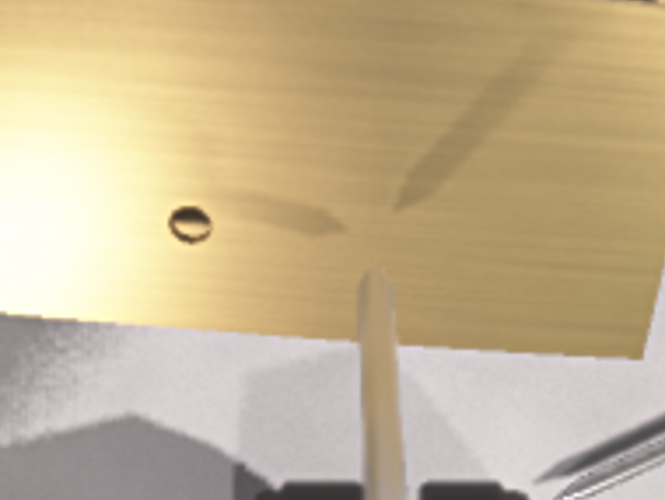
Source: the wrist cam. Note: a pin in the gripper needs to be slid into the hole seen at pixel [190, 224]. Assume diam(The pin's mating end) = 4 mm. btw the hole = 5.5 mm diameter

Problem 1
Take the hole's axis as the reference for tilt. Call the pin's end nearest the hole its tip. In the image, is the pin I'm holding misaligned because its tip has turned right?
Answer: No
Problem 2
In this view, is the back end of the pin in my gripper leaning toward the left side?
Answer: No
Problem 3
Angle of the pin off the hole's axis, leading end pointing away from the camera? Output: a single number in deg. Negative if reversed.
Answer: 0
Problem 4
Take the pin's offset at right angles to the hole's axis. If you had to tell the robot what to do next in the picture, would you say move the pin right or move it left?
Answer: I'd say move it left.
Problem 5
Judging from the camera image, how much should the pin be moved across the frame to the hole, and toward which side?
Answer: 23 mm toward the left
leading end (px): (374, 261)
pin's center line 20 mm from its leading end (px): (379, 360)
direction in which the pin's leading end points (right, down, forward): [-0.04, -0.46, 0.89]
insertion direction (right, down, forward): [0.00, -0.46, 0.89]
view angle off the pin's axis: 32°
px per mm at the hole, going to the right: 8.0
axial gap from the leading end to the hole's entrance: 6 mm
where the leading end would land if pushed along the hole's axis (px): (375, 235)
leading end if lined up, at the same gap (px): (182, 250)
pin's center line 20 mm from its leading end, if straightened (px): (372, 361)
